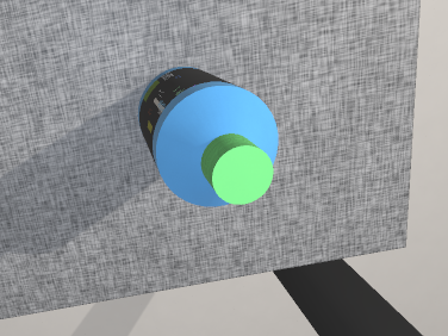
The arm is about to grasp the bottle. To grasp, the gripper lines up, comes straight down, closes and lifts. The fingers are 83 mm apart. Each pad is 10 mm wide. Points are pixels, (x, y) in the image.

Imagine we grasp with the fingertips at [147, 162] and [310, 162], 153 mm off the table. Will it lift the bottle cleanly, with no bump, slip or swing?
Yes
